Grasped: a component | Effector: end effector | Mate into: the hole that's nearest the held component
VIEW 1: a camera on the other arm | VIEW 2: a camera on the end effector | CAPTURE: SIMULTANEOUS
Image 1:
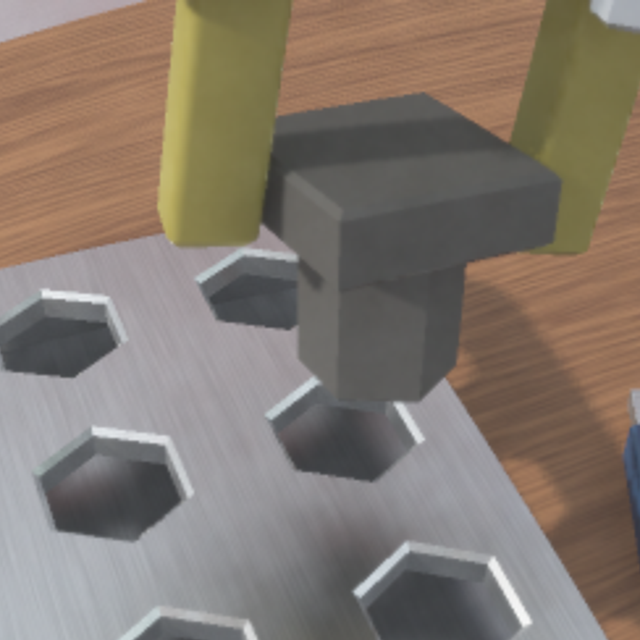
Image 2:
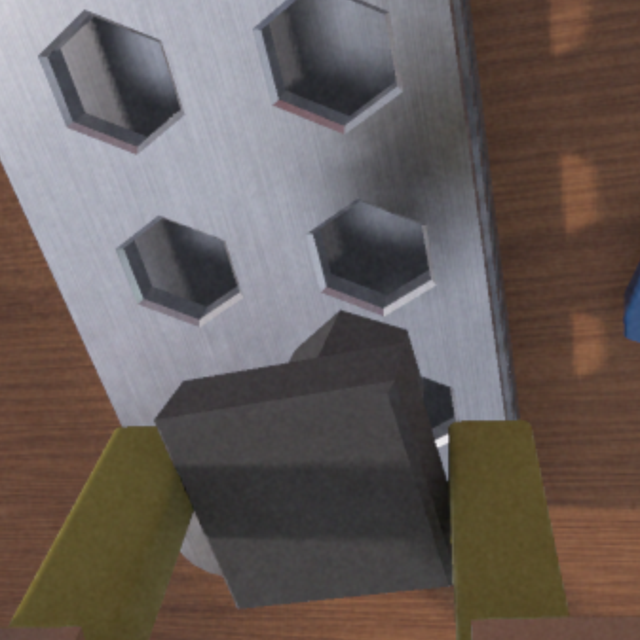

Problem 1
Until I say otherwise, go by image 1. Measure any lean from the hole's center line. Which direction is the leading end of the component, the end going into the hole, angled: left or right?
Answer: right

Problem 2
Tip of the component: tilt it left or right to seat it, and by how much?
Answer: Left by 3°

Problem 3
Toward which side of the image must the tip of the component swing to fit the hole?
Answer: Left

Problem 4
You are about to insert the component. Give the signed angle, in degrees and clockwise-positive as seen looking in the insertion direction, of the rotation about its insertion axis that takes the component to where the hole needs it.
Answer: +7°

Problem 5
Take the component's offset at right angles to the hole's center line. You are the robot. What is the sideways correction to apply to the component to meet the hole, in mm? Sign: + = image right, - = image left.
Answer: -3.9 mm

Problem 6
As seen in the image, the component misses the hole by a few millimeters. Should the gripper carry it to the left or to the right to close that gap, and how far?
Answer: To the left, 3.9 mm

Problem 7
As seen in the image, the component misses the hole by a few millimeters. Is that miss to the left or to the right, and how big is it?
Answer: To the right, 3.9 mm

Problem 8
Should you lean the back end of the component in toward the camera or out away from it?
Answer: toward

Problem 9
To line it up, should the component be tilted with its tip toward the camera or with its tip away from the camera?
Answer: Tilt it 8° with its tip away from the camera.

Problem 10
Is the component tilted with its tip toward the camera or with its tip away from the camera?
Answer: It's tilted 8° with its tip toward the camera.

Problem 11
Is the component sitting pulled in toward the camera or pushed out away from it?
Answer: Pulled in toward the camera, 7.6 mm.

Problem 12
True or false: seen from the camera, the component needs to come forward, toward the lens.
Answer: False
